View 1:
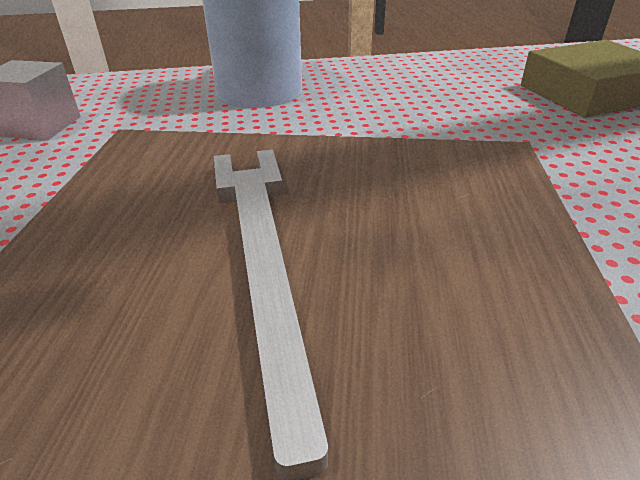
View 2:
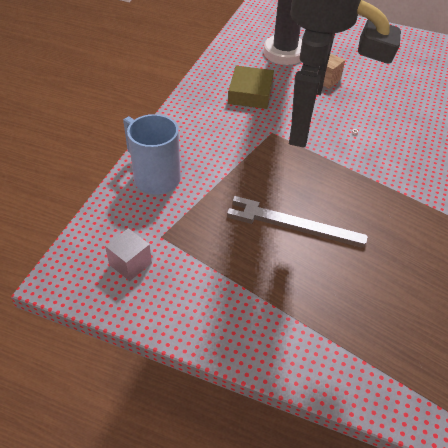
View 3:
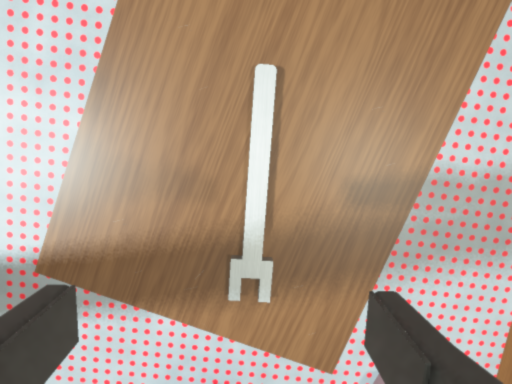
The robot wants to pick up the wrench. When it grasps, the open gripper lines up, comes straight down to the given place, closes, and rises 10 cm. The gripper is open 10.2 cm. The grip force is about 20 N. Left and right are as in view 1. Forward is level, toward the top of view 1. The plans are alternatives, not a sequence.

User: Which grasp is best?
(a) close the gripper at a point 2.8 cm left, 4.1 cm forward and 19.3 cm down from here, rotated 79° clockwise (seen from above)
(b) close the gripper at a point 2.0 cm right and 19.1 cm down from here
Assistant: (b)

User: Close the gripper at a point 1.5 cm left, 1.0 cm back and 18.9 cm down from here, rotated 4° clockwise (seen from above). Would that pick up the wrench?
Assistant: Yes.

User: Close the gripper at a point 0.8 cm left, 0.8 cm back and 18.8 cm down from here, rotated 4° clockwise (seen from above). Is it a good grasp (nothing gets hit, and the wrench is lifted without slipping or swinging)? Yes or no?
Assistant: Yes
